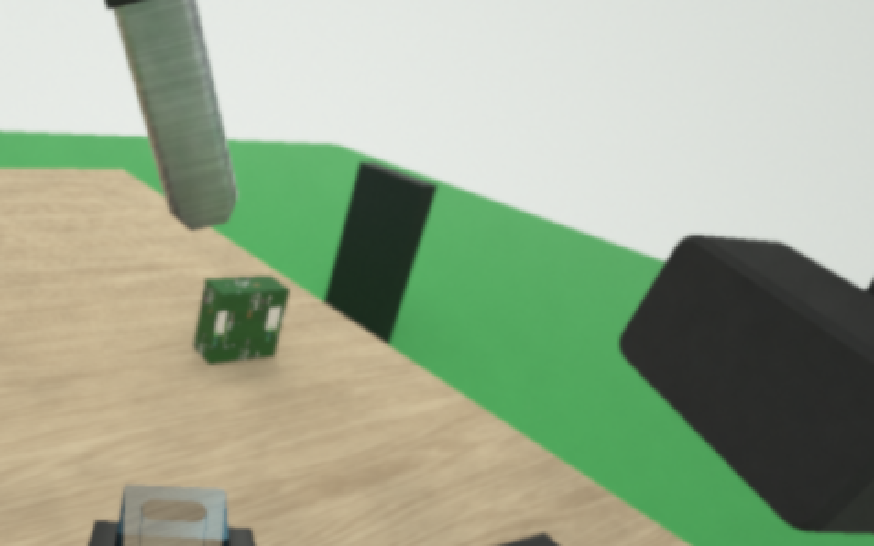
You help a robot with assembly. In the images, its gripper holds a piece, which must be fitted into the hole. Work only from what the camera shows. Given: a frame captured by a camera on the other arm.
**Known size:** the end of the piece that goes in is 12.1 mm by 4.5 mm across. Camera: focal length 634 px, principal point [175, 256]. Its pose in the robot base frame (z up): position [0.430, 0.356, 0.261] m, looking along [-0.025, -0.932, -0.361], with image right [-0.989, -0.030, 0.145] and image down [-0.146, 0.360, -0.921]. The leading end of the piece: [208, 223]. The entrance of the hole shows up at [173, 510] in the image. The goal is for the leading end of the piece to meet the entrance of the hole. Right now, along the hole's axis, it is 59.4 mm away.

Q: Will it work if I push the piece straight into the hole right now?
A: Not yet. Tilt the piece's tail end 15° right and 9° farther from the camera, pivoting on its leading end. Shift the piece 3.6 mm left and 3.5 mm closer to the camera. Then slide it straight in.
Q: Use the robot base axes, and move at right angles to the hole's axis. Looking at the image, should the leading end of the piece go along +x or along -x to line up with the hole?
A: +x
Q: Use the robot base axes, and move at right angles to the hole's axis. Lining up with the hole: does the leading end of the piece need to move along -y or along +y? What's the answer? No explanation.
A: +y
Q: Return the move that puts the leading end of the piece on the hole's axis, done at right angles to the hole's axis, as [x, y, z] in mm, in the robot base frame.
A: [3.7, 3.4, -0.4]
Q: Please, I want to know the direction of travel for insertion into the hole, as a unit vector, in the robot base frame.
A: [-0.11, 0.00, -0.99]
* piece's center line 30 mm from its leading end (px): [165, 47]
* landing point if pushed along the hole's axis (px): [192, 499]
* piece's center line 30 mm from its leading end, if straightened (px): [219, 38]
